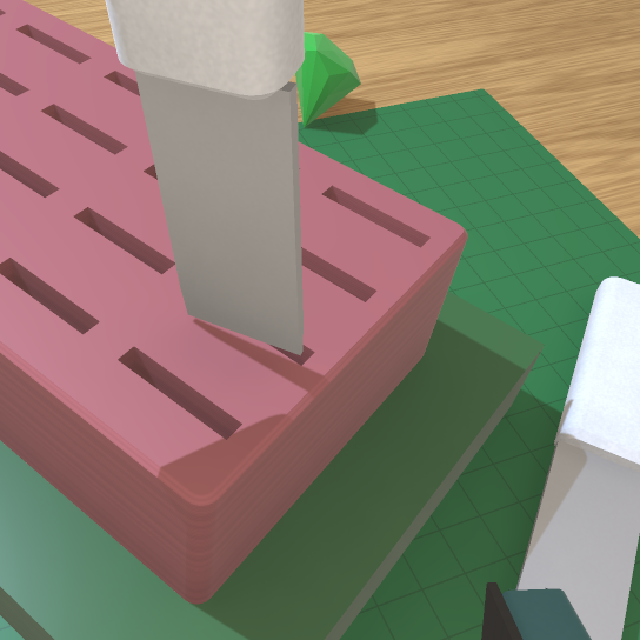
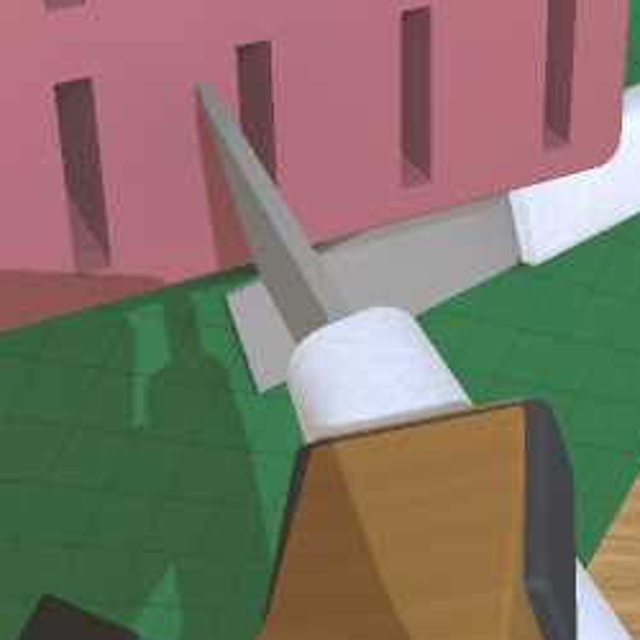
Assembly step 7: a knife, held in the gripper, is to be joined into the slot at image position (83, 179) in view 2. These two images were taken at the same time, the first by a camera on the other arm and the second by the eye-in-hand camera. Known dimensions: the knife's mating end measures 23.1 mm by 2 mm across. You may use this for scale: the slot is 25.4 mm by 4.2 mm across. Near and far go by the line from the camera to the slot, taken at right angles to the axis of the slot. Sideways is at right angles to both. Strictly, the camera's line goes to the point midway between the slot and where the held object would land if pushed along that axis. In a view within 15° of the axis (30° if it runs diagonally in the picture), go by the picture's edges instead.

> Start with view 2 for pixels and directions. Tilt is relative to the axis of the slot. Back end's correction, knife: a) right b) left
a
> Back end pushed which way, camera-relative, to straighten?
Away from the camera.
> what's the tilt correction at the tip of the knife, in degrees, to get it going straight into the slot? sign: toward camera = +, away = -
+7°
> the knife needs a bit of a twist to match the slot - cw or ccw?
cw
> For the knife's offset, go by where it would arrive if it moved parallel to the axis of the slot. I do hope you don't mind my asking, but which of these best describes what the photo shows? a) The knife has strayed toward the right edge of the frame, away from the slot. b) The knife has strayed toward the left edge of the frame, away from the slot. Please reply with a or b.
a
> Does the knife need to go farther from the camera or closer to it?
Closer to the camera, by 8 mm.
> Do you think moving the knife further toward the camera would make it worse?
No
